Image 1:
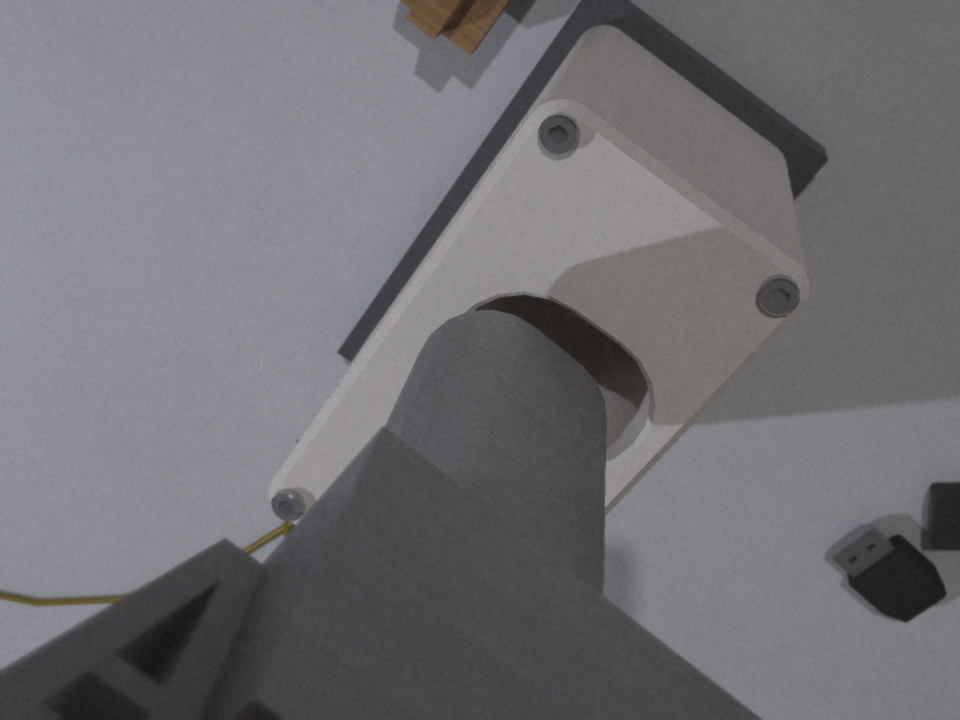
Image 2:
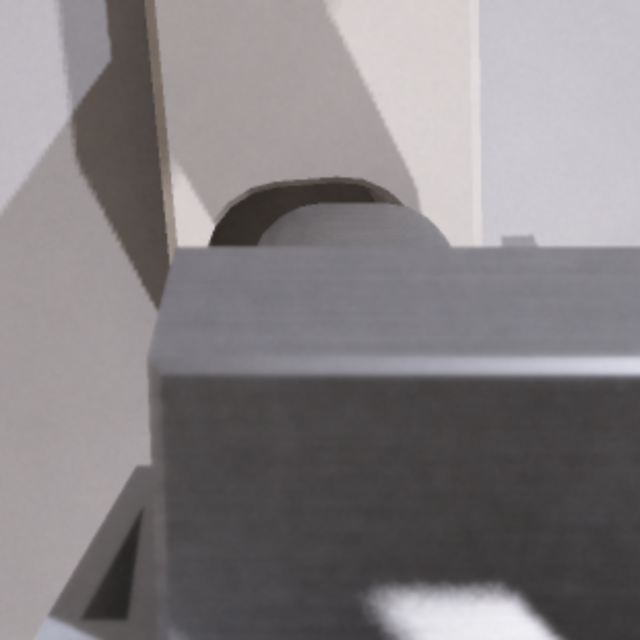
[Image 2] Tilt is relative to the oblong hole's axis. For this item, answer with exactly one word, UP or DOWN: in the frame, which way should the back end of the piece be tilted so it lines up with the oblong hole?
UP
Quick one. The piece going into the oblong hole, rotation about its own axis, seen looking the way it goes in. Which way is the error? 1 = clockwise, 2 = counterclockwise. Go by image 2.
1
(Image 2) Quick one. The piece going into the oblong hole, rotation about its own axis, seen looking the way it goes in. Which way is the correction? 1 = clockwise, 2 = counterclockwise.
2
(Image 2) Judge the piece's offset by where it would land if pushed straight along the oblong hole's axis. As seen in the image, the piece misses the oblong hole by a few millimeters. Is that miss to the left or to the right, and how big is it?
To the right, 6.1 mm
